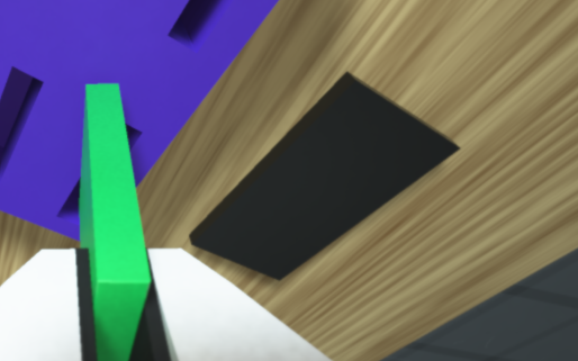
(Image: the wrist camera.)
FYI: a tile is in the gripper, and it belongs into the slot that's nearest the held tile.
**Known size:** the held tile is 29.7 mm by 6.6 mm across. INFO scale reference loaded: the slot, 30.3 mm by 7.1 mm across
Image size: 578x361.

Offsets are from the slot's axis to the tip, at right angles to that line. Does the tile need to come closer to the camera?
No.
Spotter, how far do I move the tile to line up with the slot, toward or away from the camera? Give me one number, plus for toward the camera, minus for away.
-8.6 mm
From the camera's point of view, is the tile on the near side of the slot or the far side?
The near side.
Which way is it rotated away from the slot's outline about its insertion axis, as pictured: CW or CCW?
CCW
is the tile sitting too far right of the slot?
yes
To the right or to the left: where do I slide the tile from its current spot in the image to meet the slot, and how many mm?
To the left, 0.7 mm
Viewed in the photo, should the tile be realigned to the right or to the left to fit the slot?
Left
